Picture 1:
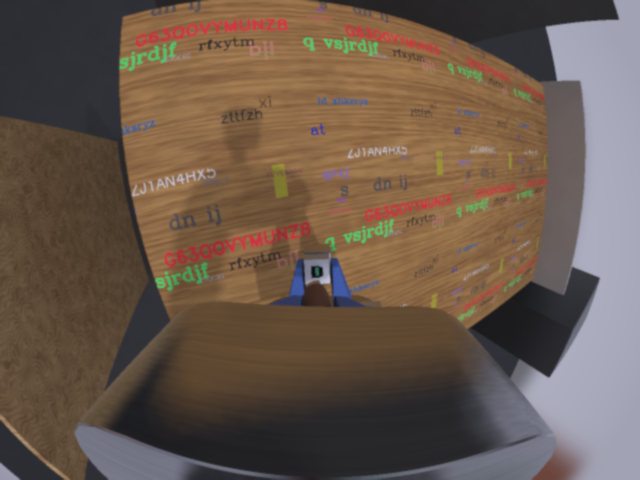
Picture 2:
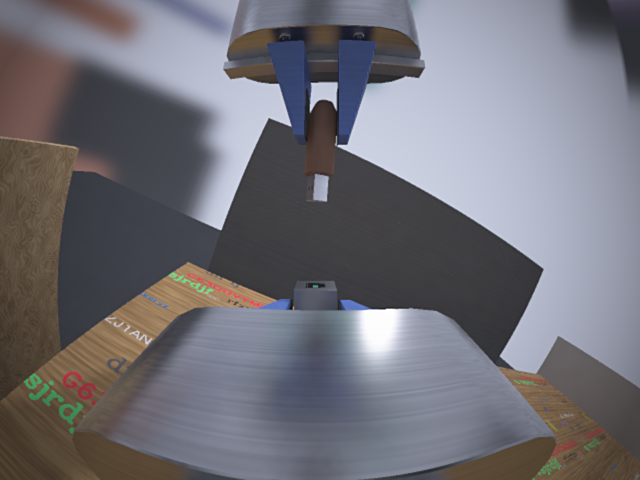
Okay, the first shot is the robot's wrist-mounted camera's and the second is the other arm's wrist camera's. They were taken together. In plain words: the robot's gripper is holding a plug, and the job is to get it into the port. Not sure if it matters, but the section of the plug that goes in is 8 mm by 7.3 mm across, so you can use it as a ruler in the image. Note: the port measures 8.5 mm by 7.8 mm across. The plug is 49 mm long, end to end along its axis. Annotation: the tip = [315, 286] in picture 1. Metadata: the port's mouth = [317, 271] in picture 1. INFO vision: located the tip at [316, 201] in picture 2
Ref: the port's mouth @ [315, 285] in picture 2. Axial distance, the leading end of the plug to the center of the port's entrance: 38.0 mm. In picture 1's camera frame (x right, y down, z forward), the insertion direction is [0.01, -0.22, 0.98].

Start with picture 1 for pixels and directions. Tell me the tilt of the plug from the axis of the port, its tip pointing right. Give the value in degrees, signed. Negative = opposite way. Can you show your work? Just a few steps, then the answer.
Tip at [315, 286]
20 mm back along its center line: [317, 301]
If it were straight, that would be at [314, 301]
The difference has a component of 2.2 px right
At about 1.98 px/mm, that's 2.2 / 1.98 = 1.1 mm
Its rear end leans asin(1.1 / 20) = 3° that way, so its tip points left
So: -3

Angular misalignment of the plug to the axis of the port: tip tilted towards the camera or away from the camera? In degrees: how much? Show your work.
If it were straight, the plug would be seen about 23° from end-on
It's seen about 23° from end-on
Its rear end leans 23 - 23 = 0°
So: 0 degrees

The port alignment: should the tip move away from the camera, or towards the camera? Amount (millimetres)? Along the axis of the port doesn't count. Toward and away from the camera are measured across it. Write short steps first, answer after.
Picture 1: tip at [315, 286], port at [317, 271]
Picture 2: tip at [316, 201], port at [315, 285]
Let g be the gap along the axis, d the offset away from picture 1's camera, and s the offset to the right in picture 1
s ≈ -0.4 mm
In picture 1 it looks 8.5 mm out along the axis: 0.34 g + 0.94 d = 8.5
In picture 2 it looks 38.0 mm out along the axis: 0.97 g - 0.23 d - 0.02 s = 38.0
Solving: g = 38.0 mm, d = -4.7 mm
So: 4.7 mm away

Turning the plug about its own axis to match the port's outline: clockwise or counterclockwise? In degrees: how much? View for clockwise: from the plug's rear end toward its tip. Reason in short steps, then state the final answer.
Across its tip, its midline runs from [310, 289] to [321, 283]
Matched to the port, that would run from [309, 286] to [322, 286]
So it's rolled about 25° counterclockwise
So: 25 degrees clockwise

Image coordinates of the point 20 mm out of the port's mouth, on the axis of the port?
[316, 282]

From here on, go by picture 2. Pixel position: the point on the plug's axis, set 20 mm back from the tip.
[319, 159]

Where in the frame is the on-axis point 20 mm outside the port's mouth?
[316, 241]

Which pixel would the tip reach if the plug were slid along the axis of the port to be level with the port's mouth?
[315, 283]

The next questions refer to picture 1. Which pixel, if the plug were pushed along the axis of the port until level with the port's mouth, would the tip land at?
[316, 265]

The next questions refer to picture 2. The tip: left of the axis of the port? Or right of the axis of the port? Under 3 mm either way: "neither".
neither
